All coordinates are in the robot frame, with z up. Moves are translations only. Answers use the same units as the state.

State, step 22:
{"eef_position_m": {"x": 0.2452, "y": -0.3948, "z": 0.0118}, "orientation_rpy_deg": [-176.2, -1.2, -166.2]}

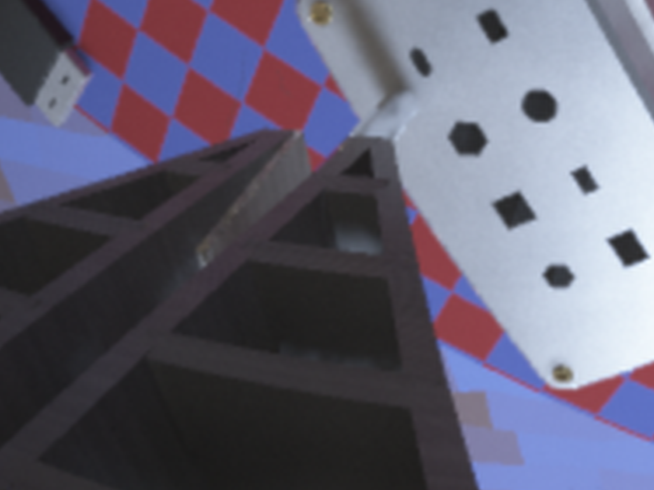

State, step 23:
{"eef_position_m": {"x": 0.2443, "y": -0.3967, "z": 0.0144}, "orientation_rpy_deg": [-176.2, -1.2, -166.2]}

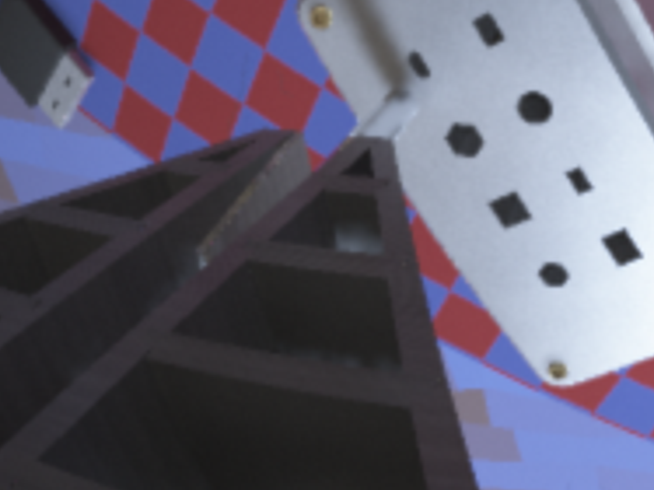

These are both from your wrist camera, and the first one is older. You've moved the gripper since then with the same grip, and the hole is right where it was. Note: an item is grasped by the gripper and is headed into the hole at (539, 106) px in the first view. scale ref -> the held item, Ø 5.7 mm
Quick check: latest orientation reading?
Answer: [-176.2, -1.2, -166.2]
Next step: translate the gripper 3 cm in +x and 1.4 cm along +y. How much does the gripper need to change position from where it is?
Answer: {"x": 0.0300, "y": 0.0140, "z": 0.0000}
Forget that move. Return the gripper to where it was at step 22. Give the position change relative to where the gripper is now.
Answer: {"x": 0.0009, "y": 0.0019, "z": -0.0026}
